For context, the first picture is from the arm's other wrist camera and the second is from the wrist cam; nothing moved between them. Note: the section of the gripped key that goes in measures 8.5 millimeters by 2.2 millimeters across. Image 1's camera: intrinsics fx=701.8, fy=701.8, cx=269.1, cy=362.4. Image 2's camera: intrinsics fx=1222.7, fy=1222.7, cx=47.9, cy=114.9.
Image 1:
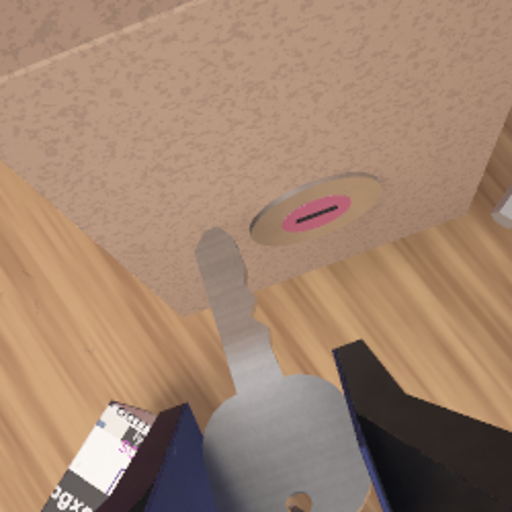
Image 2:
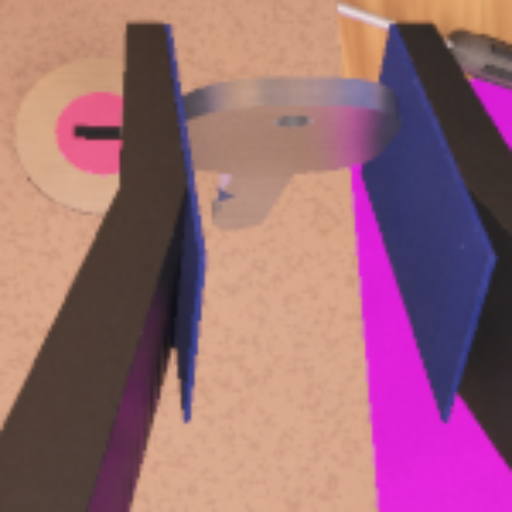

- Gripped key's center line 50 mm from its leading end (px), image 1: [300, 503]
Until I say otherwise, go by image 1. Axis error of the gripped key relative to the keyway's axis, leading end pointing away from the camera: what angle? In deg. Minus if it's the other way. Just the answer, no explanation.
9
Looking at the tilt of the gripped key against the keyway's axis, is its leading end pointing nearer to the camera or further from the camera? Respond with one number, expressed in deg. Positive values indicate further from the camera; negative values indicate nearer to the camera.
9
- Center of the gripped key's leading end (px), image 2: [229, 222]
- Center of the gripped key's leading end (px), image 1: [213, 231]
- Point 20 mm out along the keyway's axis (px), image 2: [107, 68]
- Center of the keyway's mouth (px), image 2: [101, 132]
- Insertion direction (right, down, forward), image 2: [0.00, 0.47, 0.88]
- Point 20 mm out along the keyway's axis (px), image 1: [351, 307]
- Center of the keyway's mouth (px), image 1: [316, 214]
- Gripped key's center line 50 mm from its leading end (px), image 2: [291, 108]
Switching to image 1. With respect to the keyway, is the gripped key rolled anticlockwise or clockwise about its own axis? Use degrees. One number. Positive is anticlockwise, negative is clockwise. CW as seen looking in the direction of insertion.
2
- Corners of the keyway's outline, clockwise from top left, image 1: [295, 219], [337, 204], [337, 208], [296, 224]
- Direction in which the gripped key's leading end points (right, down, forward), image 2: [0.00, 0.33, 0.94]
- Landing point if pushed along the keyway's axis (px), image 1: [210, 221]
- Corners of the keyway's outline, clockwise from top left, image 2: [74, 125], [129, 127], [129, 140], [73, 138]
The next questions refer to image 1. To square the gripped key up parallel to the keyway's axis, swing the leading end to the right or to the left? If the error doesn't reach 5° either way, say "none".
none
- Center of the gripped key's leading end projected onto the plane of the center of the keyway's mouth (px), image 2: [227, 227]
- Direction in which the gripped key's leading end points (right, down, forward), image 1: [-0.29, -0.90, 0.33]
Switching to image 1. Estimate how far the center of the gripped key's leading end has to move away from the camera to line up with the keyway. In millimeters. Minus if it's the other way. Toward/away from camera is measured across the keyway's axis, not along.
15
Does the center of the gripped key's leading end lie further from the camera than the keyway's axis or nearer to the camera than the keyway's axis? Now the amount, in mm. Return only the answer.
Nearer, 15 mm
